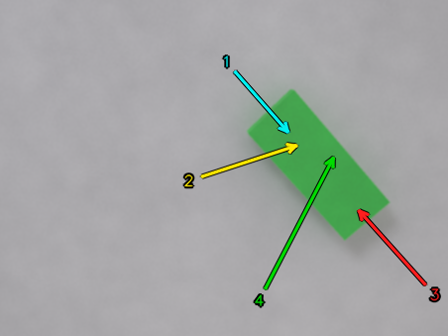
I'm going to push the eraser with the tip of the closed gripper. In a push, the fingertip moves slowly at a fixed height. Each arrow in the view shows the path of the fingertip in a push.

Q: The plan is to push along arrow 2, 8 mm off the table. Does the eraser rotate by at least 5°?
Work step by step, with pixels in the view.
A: The push goes from (202, 176) to (295, 145).
In the view, it goes mostly right.
The center of mass is at (318, 166).
The push's line passes above the center of mass.
Pushing right, above the center of mass, turns it clockwise.
Answer: Yes.
